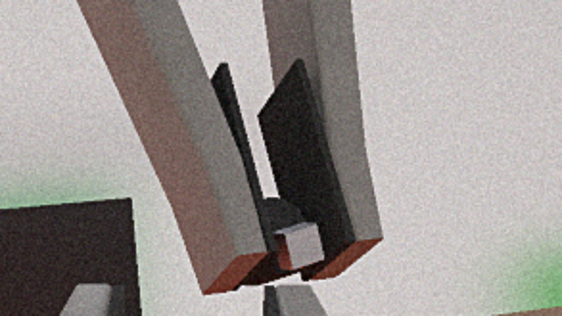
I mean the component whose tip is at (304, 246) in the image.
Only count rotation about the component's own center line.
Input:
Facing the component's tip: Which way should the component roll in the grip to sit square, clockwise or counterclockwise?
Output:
clockwise
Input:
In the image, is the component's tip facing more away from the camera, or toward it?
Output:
toward
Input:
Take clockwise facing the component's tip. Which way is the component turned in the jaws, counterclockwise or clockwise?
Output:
counterclockwise
